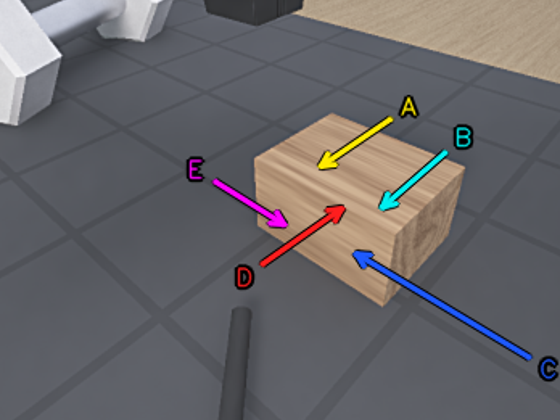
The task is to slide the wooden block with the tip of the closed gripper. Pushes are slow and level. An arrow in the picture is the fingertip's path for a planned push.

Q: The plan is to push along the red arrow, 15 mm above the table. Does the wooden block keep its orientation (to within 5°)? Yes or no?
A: Yes
